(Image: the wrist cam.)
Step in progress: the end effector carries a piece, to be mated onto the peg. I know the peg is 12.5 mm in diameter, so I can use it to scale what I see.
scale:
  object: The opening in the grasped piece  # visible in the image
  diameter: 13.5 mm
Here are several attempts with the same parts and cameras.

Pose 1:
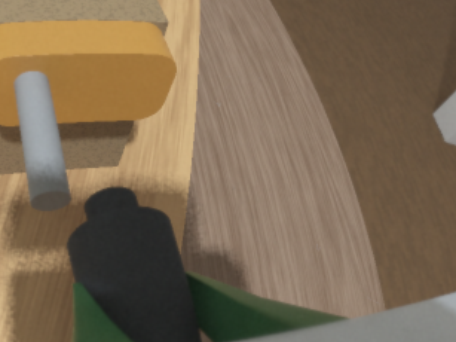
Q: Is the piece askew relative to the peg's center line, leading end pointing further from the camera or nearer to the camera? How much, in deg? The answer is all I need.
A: further, 7°
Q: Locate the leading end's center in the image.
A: x=110, y=202
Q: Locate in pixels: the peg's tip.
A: x=50, y=201
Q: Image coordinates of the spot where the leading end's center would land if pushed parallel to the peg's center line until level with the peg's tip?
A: x=109, y=197

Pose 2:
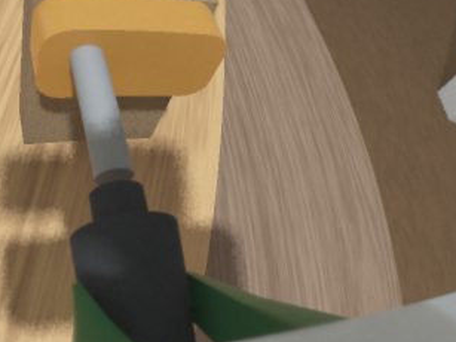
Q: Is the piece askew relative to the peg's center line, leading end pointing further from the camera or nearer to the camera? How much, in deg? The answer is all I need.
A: 0°
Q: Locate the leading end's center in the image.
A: x=115, y=191
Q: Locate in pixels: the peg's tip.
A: x=114, y=177
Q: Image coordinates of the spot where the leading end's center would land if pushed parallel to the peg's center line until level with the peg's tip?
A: x=112, y=174

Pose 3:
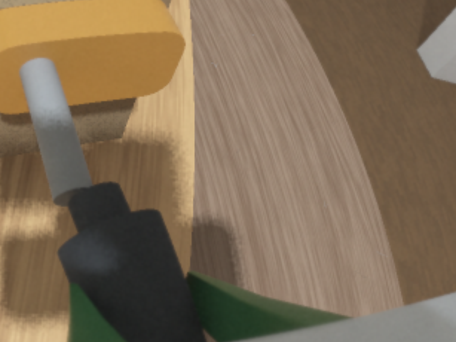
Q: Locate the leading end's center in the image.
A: x=93, y=195
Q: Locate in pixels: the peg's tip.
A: x=74, y=197
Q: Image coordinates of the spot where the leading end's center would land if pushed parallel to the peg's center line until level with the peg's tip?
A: x=92, y=192

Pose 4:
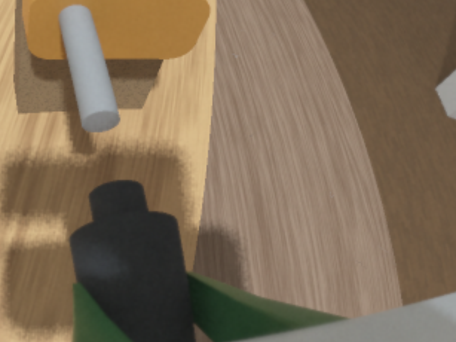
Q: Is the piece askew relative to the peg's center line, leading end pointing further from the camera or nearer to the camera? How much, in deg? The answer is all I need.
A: 0°
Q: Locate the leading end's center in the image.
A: x=115, y=191
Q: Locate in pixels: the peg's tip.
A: x=101, y=122
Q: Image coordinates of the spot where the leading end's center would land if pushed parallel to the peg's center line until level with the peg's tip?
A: x=101, y=122

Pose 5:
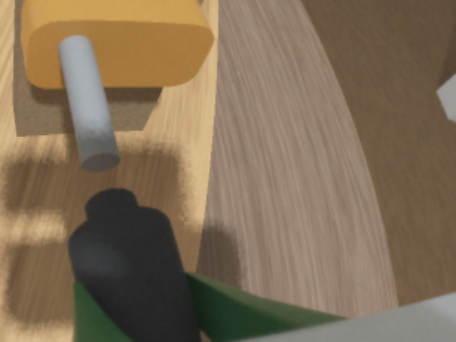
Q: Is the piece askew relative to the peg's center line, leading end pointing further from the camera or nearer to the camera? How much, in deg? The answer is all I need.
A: further, 14°
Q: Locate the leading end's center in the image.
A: x=110, y=204
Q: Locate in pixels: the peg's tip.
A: x=100, y=163
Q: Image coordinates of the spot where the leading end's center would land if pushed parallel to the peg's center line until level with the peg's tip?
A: x=103, y=169

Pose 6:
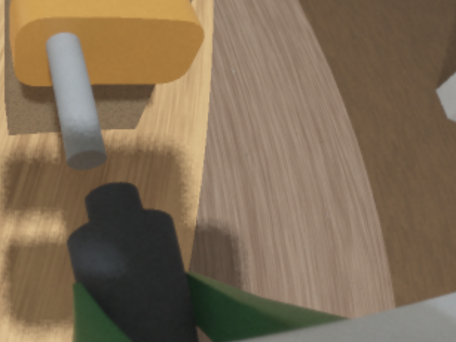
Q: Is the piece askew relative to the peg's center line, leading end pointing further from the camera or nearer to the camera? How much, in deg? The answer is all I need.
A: further, 4°
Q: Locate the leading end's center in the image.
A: x=111, y=195
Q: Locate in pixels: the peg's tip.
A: x=87, y=160
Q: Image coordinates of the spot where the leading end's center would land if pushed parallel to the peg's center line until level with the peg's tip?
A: x=103, y=159

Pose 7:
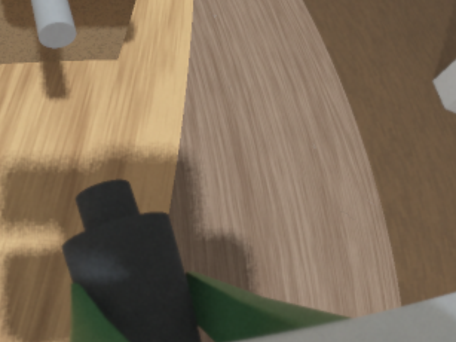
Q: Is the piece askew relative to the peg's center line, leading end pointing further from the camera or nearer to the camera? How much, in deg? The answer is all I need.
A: nearer, 6°
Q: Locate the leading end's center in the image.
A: x=102, y=191
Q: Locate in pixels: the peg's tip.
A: x=57, y=35
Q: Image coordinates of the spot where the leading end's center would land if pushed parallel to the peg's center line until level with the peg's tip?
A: x=72, y=51

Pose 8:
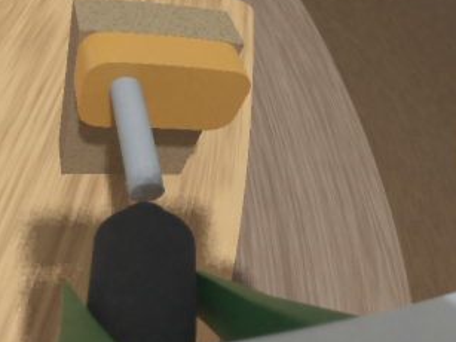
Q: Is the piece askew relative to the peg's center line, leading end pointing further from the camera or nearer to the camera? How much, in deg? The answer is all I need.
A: further, 25°
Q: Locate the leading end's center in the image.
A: x=145, y=221
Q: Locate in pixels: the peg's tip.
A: x=146, y=193
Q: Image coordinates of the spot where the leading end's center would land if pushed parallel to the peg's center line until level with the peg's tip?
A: x=140, y=193
